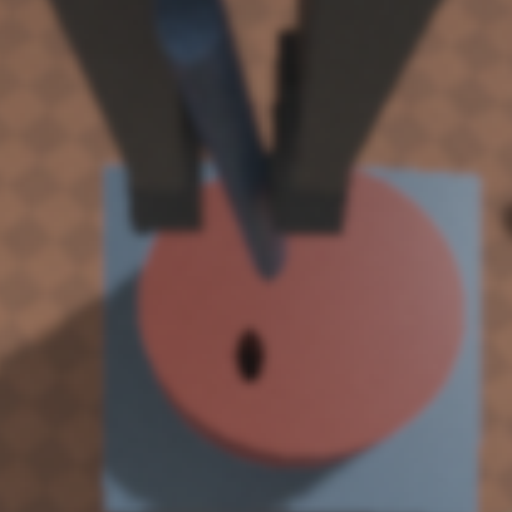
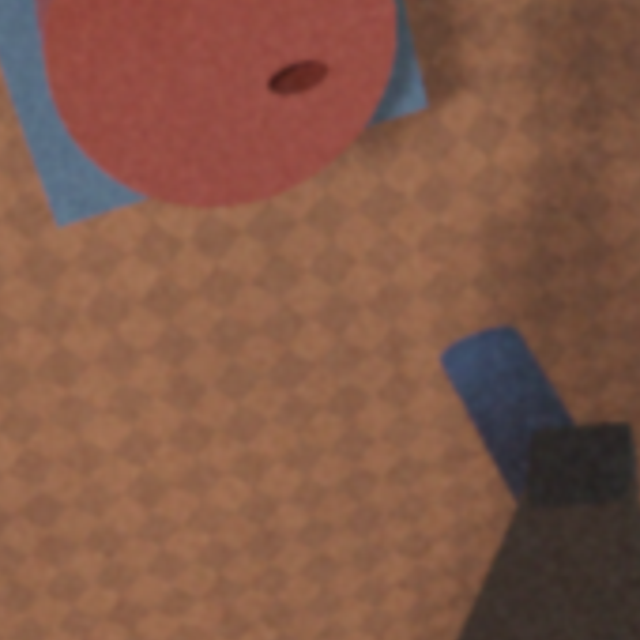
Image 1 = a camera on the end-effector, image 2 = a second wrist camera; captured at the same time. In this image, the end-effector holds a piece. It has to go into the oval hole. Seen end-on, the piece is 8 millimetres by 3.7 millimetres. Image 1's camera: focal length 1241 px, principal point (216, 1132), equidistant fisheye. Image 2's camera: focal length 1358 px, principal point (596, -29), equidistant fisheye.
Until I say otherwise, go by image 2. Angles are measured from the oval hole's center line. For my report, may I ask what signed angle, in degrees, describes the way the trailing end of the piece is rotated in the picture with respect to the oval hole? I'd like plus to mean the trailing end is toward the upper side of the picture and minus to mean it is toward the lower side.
-7.2°

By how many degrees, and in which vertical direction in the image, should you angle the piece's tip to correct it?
7.2° down

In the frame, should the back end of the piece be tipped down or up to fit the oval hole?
up
